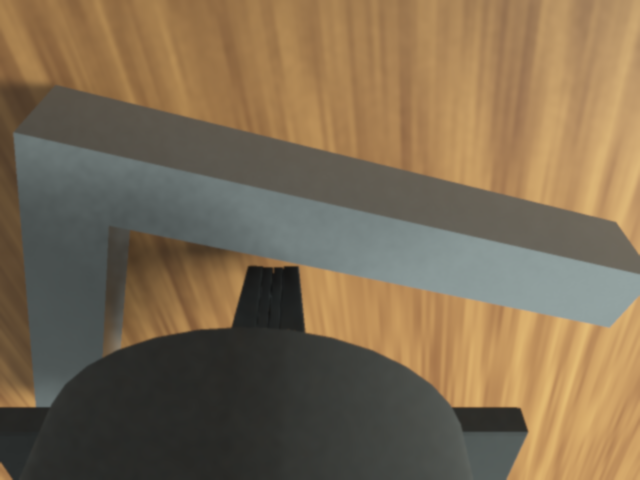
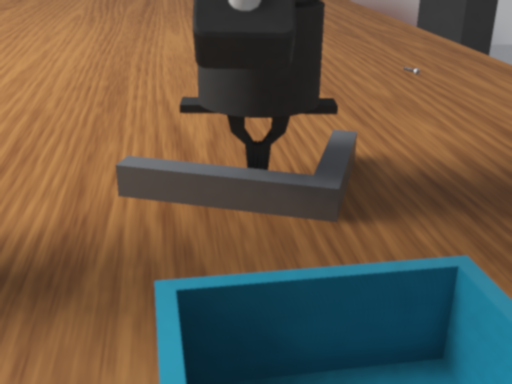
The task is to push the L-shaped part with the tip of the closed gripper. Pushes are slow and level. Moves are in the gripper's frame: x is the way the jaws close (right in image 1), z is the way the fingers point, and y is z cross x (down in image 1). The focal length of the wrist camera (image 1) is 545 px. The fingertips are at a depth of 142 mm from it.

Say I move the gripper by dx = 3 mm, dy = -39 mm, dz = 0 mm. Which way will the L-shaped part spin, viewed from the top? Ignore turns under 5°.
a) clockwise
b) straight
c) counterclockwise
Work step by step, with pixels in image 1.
The push goes from [274, 278] to [279, 146].
In image 1, it goes mostly up.
The center of mass is at [232, 263].
The push's line passes right of the center of mass.
Pushing up, right of the center of mass, turns it counterclockwise.
Answer: c

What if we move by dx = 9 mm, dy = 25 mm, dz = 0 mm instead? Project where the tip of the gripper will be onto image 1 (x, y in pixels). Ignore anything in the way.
[306, 341]

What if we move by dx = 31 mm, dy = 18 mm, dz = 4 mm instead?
[384, 316]

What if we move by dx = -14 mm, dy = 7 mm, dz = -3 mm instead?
[221, 305]

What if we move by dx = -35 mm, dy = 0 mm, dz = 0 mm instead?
[138, 278]
